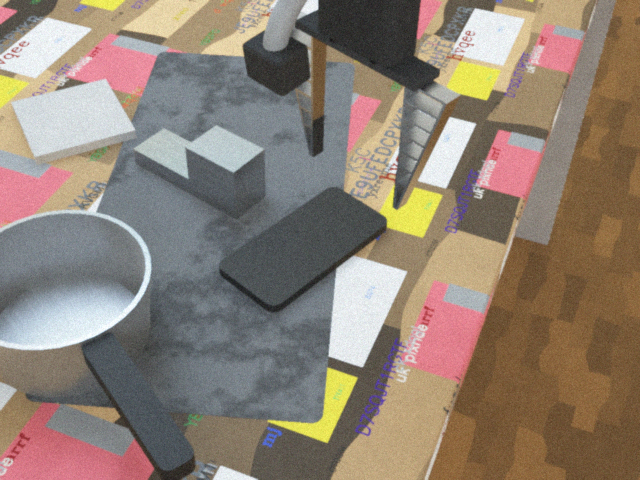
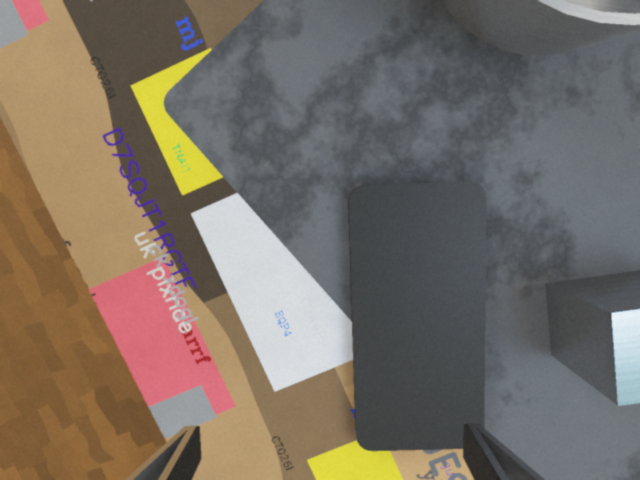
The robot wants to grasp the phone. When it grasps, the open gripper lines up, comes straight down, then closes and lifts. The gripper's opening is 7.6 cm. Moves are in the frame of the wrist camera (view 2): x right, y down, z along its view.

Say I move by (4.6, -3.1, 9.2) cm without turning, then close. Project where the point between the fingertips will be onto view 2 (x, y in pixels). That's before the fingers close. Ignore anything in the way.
(417, 294)

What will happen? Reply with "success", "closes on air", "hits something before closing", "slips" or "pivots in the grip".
success

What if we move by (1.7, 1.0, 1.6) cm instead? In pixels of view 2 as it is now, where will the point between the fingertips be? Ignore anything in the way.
(382, 449)

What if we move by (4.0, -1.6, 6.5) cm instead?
(417, 336)

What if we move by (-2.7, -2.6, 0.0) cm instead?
(238, 352)

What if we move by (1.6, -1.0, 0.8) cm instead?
(381, 395)

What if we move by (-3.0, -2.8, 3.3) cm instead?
(246, 322)

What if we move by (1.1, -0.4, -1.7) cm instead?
(377, 458)
